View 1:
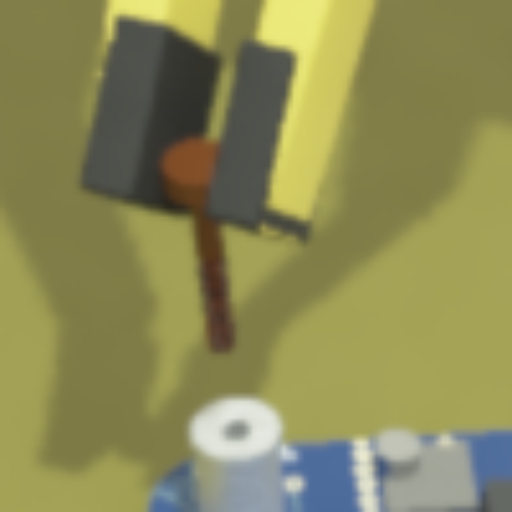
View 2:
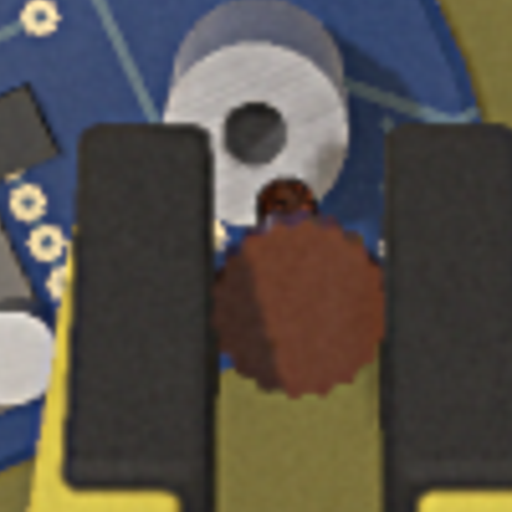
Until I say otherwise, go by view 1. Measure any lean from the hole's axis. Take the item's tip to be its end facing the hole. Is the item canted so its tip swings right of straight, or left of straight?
Right
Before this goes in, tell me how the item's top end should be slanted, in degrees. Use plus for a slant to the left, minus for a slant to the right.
-2°
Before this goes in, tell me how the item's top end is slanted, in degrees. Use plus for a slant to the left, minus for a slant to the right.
+2°
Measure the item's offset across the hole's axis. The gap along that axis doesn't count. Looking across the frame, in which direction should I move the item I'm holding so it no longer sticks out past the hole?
To the right.
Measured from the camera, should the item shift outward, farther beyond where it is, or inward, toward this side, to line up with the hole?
Inward
